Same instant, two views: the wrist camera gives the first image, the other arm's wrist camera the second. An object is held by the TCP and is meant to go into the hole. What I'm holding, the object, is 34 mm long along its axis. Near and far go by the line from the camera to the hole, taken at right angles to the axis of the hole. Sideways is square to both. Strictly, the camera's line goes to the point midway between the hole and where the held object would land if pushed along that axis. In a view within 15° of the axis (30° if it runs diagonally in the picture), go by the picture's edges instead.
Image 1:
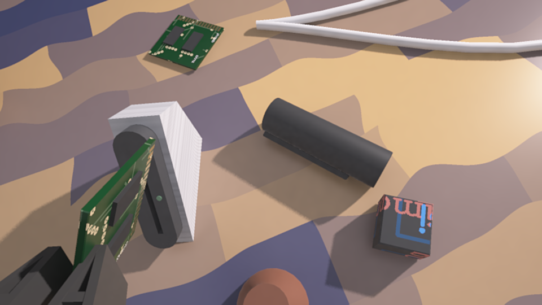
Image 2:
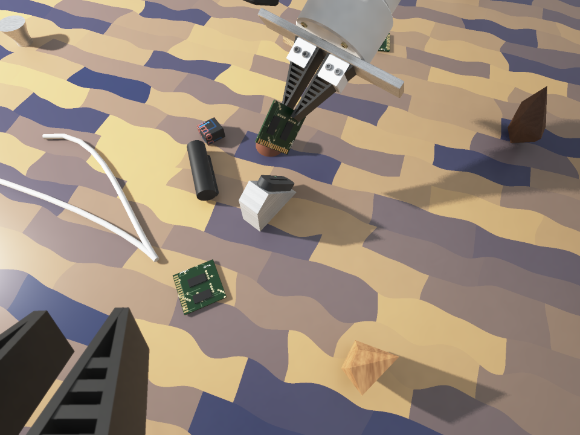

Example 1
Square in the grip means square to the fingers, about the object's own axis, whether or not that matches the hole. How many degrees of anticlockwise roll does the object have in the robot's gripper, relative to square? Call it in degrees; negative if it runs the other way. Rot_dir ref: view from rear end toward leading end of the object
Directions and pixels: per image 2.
-26
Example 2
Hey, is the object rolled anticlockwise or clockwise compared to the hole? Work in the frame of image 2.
Clockwise
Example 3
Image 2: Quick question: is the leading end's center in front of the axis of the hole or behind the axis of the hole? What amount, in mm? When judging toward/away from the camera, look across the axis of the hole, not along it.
In front, 11.2 mm
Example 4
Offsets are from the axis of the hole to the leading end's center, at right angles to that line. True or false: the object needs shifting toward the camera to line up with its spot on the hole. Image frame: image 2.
False
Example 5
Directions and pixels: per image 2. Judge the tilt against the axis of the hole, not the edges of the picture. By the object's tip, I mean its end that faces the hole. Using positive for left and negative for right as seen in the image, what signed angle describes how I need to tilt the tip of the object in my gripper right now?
3°
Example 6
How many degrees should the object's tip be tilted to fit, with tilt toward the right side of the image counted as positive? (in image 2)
-3°
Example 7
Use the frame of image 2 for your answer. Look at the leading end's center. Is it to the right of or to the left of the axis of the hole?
Left
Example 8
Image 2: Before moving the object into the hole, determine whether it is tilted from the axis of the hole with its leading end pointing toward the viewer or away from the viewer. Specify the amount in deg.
Toward, 1 deg
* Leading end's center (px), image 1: [141, 188]
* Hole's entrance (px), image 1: [149, 198]
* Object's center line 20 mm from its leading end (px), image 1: [109, 231]
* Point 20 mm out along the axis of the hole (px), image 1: [124, 232]
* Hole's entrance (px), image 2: [279, 179]
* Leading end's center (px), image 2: [271, 148]
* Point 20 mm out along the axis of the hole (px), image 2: [290, 159]
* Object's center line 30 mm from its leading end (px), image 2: [288, 113]
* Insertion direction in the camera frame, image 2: [-0.49, 0.82, 0.29]
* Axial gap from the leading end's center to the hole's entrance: 21.3 mm
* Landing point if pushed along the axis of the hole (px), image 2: [259, 171]
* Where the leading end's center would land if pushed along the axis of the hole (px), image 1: [167, 156]
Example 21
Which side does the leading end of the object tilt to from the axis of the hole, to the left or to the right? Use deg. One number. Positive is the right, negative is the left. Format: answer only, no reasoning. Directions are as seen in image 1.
-2
